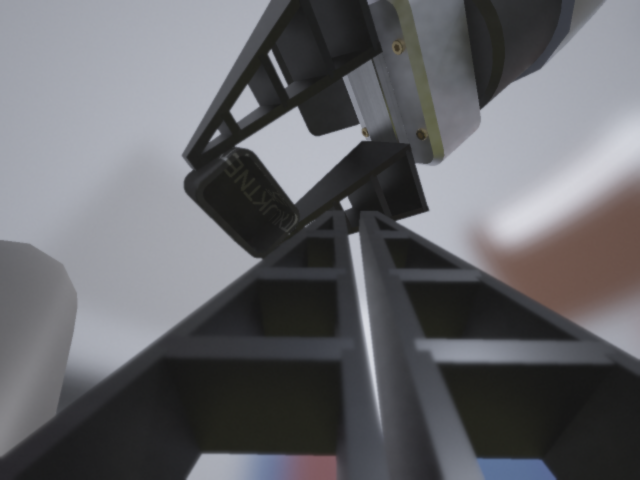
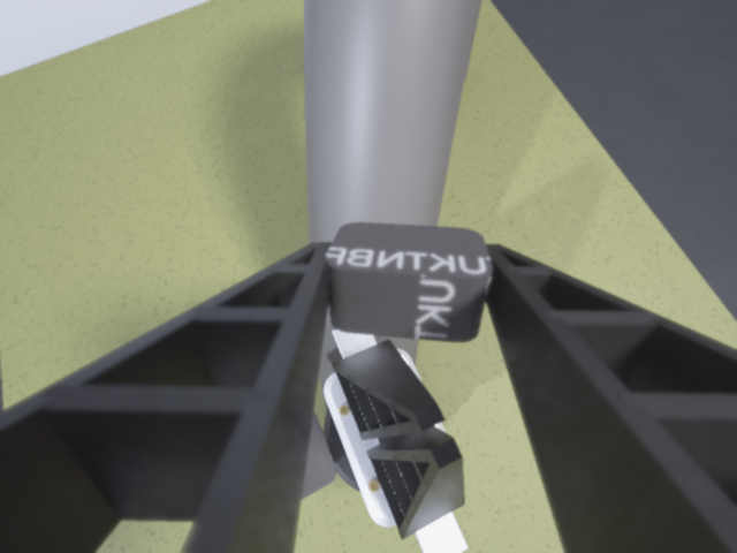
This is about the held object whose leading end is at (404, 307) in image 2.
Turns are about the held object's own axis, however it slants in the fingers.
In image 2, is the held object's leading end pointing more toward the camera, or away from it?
Away
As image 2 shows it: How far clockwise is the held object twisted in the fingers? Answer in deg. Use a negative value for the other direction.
7
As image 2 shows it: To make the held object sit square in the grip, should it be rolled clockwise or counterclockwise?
Counterclockwise
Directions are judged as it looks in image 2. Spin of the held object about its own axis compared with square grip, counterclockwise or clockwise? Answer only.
Clockwise
